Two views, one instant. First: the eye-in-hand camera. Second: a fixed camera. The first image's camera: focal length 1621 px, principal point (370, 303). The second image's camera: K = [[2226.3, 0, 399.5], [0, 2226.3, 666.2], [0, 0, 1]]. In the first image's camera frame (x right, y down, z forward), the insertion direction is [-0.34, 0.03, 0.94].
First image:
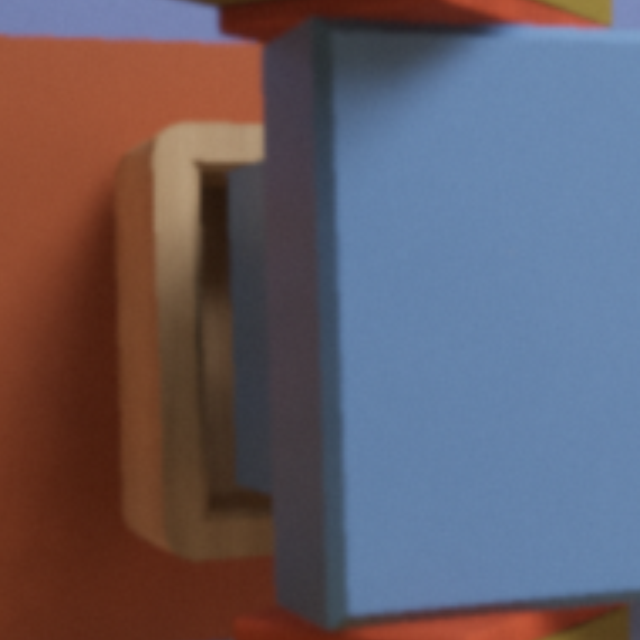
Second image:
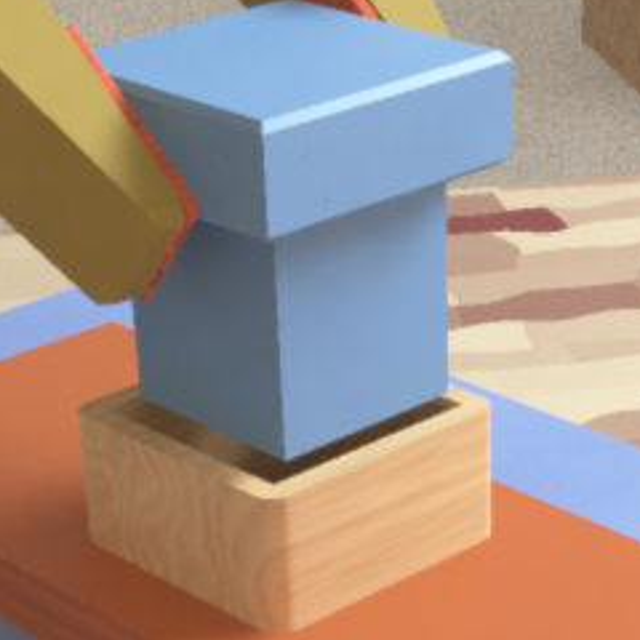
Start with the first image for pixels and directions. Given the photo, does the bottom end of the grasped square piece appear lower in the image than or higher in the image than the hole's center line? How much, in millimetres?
higher, 1.1 mm

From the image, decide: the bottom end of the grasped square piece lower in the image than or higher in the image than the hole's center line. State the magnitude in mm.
higher, 1.1 mm

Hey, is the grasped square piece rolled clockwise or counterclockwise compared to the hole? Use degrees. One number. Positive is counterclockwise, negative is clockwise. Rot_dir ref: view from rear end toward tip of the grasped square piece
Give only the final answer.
0

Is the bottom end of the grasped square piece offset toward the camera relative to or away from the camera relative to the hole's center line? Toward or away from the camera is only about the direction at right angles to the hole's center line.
away
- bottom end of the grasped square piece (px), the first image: (378, 323)
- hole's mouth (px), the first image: (366, 336)
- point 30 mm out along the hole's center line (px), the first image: (506, 332)
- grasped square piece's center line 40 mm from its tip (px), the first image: (588, 315)
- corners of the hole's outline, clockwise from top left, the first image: (200, 170), (511, 172), (521, 491), (209, 512)
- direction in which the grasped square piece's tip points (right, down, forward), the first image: [-0.34, 0.02, 0.94]
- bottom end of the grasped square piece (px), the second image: (294, 394)
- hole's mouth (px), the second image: (284, 406)
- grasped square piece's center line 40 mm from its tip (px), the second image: (278, 70)
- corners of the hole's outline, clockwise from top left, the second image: (115, 408), (293, 341), (454, 404), (274, 481)
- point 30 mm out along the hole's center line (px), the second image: (272, 169)
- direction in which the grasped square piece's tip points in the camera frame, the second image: [0.02, 0.86, 0.51]
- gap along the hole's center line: 1.5 mm
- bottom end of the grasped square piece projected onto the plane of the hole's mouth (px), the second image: (294, 405)
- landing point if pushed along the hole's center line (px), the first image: (373, 323)

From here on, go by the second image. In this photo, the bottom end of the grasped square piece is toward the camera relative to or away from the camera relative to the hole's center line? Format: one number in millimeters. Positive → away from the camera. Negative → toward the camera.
0.2

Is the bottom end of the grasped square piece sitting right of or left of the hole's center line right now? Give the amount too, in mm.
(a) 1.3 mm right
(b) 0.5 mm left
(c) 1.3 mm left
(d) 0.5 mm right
a

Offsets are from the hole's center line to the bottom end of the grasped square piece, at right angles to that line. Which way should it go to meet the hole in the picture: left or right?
Left
